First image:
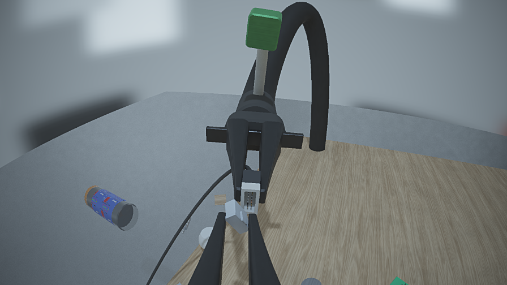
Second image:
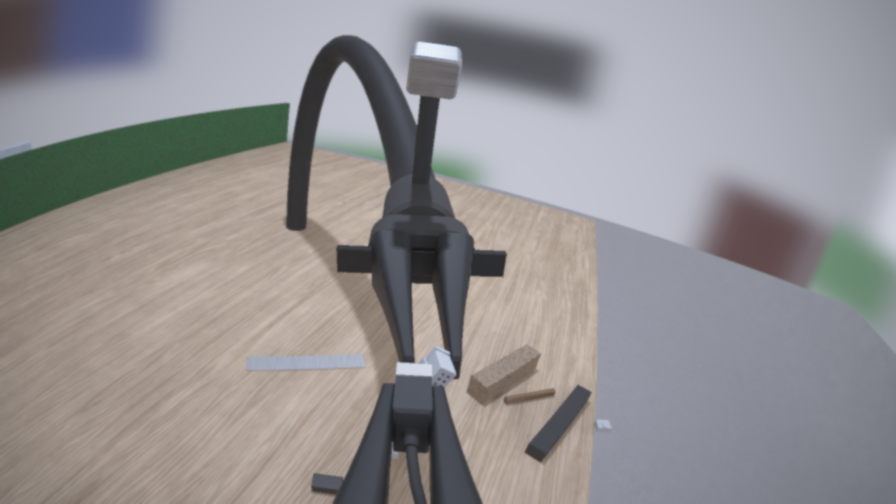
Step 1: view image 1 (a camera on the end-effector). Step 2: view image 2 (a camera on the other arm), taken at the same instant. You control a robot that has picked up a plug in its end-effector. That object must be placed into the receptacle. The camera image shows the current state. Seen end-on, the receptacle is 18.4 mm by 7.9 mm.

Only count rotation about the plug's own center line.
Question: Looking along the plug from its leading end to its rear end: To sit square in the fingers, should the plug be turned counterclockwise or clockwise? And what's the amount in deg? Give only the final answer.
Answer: counterclockwise, 32°

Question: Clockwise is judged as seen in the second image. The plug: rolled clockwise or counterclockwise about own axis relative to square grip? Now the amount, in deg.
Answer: clockwise, 32°
